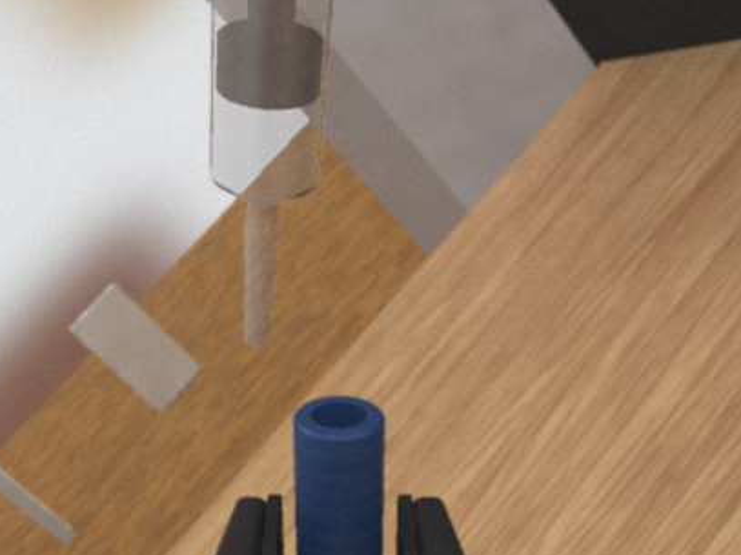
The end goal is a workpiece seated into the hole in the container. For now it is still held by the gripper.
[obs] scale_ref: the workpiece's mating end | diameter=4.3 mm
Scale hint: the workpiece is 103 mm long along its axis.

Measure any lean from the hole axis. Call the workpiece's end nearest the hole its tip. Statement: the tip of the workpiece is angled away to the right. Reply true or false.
false
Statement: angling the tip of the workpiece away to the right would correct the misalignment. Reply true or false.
true
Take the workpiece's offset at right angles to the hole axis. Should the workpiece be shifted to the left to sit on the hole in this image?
No
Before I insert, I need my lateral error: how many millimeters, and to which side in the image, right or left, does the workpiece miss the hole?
9.6 mm, left
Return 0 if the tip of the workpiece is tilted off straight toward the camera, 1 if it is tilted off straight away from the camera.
1
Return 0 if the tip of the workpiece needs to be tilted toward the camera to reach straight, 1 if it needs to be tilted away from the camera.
0
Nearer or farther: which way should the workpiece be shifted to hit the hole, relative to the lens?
Nearer
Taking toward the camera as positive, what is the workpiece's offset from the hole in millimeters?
-20.5 mm
